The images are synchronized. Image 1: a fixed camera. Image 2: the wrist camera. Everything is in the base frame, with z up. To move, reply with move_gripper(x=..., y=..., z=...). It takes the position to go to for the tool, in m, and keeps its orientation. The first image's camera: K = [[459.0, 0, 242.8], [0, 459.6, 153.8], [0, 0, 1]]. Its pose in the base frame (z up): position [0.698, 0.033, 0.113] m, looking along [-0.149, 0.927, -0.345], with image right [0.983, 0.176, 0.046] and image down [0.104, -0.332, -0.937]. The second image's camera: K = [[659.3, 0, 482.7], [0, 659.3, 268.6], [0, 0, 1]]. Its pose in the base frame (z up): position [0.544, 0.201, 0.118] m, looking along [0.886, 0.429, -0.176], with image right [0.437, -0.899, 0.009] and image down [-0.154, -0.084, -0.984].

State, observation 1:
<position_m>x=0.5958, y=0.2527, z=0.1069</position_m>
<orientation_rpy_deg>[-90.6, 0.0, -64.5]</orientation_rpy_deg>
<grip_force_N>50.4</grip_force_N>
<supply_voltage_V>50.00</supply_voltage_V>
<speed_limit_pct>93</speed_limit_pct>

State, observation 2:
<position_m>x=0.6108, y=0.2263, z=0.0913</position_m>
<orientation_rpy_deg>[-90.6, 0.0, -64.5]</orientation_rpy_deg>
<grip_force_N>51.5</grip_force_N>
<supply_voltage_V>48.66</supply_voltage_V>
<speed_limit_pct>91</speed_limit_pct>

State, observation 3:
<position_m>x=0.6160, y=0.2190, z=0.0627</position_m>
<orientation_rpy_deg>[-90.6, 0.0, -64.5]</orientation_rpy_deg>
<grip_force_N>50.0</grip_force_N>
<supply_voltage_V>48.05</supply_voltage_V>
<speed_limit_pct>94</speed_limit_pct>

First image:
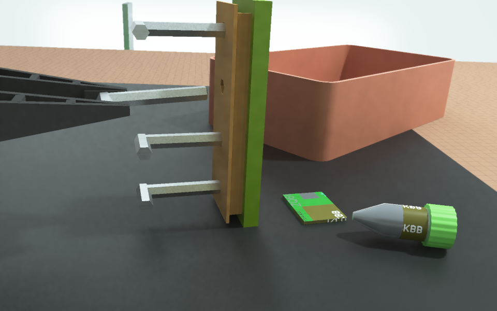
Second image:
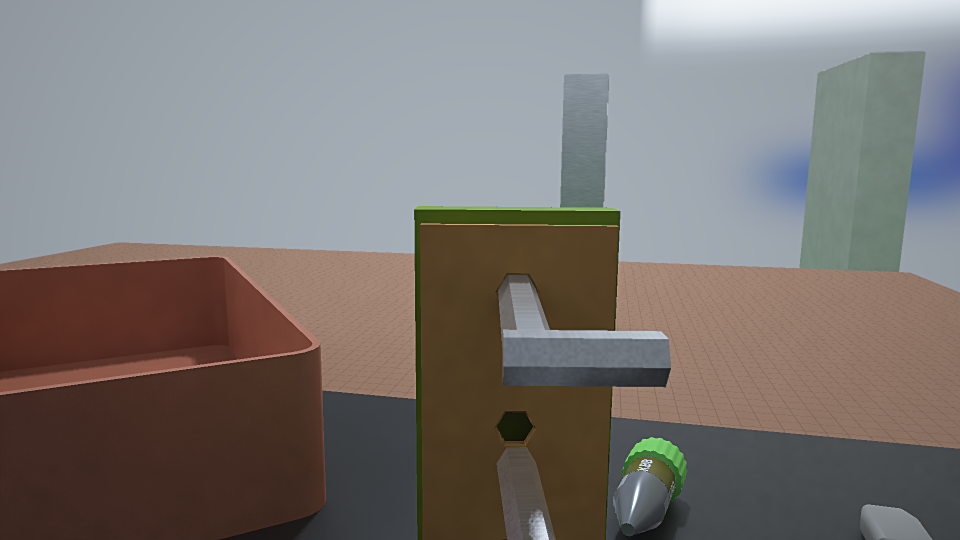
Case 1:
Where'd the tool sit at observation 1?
x=0.5958, y=0.2527, z=0.1069
